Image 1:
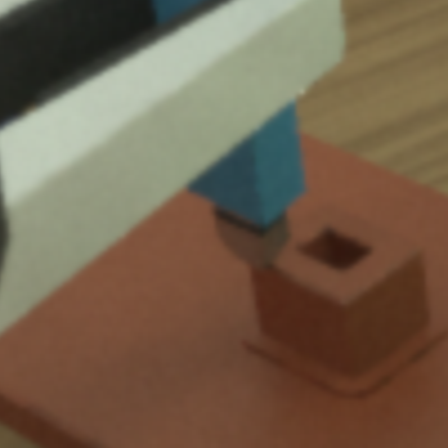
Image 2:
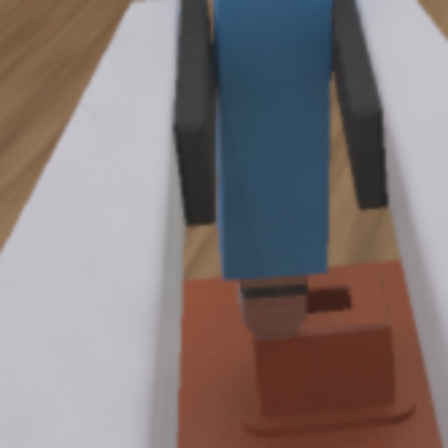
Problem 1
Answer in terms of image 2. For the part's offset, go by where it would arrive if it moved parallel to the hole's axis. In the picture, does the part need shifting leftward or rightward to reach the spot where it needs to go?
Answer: It needs shifting rightward.
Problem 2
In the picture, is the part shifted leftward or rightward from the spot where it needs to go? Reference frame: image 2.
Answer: It's shifted leftward.
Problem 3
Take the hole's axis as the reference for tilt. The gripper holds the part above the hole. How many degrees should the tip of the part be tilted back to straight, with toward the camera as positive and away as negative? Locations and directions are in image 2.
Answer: +3°
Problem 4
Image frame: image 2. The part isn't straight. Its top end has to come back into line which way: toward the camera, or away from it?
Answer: away
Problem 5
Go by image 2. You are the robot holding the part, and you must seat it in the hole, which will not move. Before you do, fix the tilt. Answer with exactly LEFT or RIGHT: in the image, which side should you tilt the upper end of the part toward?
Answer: LEFT
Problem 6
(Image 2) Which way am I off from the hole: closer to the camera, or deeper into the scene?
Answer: Closer to the camera.
